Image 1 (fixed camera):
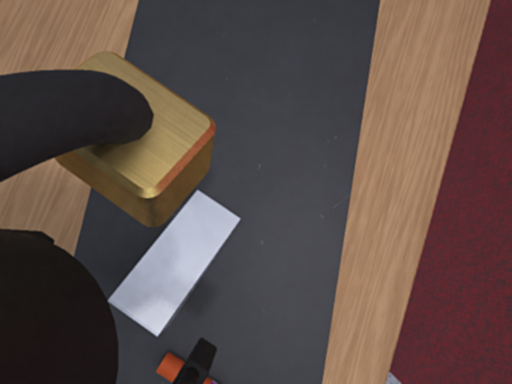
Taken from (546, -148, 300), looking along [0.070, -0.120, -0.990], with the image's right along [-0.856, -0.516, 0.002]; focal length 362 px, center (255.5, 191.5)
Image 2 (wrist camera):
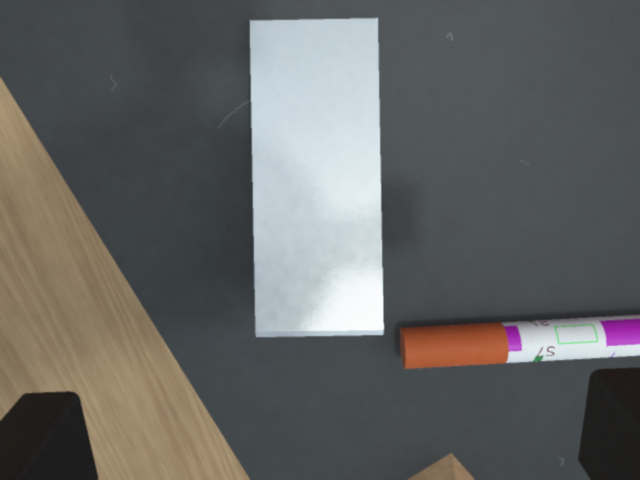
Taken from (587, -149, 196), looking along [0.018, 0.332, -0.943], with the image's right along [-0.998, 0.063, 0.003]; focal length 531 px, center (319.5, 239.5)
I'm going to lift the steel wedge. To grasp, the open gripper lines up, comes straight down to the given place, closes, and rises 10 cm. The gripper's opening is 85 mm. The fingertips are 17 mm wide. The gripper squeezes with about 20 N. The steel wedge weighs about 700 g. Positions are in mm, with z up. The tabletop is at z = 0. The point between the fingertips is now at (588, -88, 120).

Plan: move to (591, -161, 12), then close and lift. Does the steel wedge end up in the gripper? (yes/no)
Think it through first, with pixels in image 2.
Open fingertips: (171, 22) and (437, 8)
Their height above the table: 12 mm
Way in: clear.
Between the pads: nothing. They close 6 mm short of it.
Answer: no
